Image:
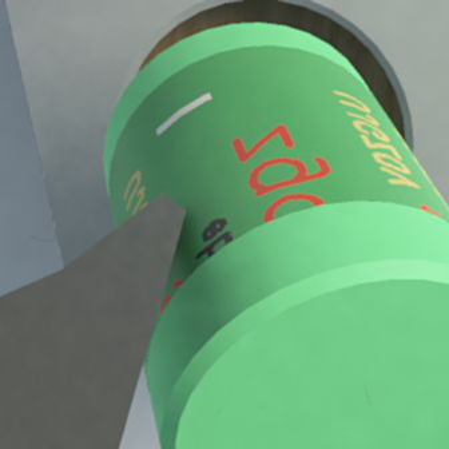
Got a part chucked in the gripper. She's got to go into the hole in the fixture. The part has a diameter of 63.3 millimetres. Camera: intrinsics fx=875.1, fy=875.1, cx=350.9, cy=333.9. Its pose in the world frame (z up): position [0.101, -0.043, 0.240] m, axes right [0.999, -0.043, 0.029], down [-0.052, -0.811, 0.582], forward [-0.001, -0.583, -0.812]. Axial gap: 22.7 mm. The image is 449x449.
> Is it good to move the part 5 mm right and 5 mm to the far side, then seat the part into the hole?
No. Swing the part's back end 19.8 degrees left and 9.8 degrees to the near side, pivoting on its leading end. Then make that move, and slide it straight in.

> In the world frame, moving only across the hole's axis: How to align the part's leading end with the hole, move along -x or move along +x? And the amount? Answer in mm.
3 mm +x

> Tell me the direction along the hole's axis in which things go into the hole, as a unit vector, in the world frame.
[0.00, -0.12, -0.99]

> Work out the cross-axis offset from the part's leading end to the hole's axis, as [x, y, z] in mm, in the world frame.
[2.9, -6.3, 0.7]

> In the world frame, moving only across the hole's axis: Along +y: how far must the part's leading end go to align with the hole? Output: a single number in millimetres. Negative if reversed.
-6

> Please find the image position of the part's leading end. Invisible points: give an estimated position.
[243, 152]

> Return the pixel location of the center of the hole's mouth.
[264, 149]

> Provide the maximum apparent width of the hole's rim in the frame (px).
286

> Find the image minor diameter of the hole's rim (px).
273

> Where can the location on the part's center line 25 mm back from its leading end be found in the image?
[269, 214]

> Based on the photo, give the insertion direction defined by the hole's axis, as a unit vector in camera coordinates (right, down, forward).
[-0.02, -0.48, 0.88]

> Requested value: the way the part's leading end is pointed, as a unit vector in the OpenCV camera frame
[-0.30, -0.66, 0.69]

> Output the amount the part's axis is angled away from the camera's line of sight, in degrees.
33.3

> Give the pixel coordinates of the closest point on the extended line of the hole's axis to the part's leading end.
[258, 178]

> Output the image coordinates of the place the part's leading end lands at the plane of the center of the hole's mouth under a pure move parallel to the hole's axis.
[251, 125]
